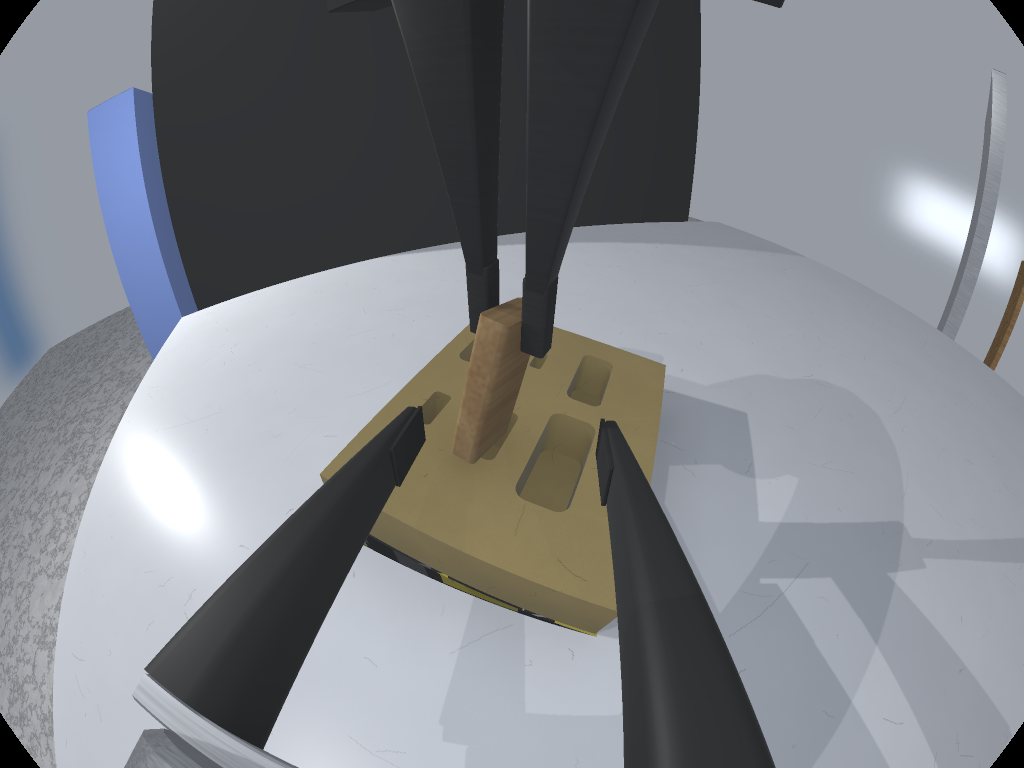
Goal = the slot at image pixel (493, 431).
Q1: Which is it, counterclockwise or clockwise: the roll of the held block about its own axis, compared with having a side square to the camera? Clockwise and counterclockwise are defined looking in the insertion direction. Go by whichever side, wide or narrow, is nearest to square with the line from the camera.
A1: Clockwise
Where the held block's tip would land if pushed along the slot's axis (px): (479, 447)
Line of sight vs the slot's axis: 43 degrees
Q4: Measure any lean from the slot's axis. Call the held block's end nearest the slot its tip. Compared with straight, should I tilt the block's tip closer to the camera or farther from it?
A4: Farther from the camera.
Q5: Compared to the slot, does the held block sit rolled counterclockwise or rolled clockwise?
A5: Clockwise
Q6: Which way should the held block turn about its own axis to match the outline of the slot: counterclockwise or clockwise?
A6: Counterclockwise
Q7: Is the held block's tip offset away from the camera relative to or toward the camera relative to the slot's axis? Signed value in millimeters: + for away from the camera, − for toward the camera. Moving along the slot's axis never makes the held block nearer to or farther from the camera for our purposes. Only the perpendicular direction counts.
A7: -8.8
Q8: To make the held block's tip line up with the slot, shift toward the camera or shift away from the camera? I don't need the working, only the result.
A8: Away
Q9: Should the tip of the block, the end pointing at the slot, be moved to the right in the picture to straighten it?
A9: Yes
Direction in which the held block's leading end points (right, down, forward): [-0.24, 0.82, 0.52]
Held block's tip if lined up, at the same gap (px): (494, 424)
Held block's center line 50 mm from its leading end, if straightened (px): (493, 322)
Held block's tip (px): (480, 440)
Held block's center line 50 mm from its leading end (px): (513, 316)
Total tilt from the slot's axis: 10 degrees
